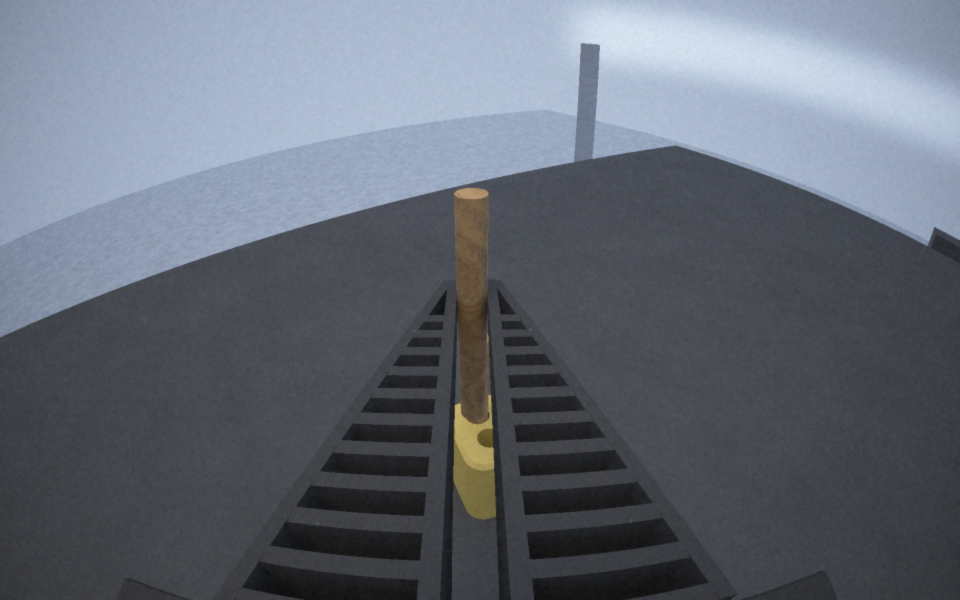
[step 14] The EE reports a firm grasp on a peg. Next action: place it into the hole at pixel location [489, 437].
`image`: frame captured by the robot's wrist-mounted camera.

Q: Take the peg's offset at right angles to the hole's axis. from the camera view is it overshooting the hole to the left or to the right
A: to the left
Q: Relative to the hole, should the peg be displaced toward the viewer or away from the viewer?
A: Away from the viewer
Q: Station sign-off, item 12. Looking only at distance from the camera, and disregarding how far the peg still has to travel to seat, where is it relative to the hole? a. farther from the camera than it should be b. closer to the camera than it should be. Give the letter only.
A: b
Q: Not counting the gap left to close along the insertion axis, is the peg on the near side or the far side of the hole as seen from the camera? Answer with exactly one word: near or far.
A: near
